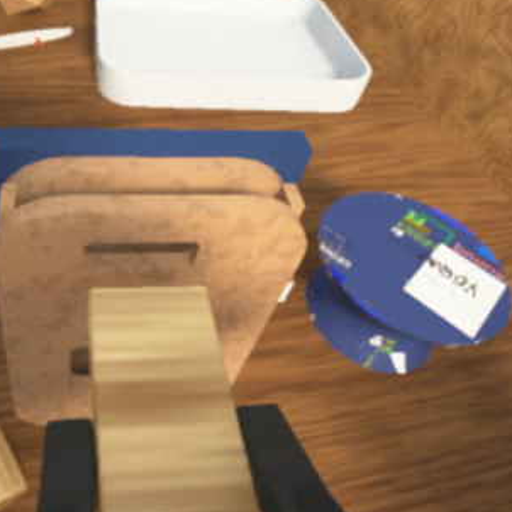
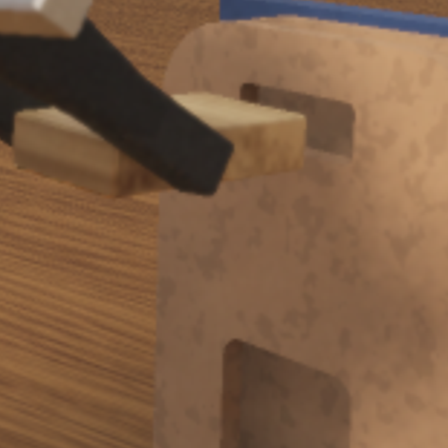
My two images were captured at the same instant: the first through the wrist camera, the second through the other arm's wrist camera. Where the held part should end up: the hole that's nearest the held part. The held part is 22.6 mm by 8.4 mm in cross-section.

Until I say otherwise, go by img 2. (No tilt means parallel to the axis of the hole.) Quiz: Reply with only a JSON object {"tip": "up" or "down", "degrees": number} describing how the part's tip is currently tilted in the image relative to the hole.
{"tip": "down", "degrees": 1.5}

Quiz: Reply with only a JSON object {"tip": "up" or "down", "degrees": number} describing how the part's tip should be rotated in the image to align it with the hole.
{"tip": "up", "degrees": 1.5}

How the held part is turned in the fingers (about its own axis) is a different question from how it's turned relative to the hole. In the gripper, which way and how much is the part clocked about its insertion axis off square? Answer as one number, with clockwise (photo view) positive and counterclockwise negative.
4.9°

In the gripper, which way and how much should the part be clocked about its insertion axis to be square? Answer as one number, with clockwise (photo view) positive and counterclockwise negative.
-4.9°
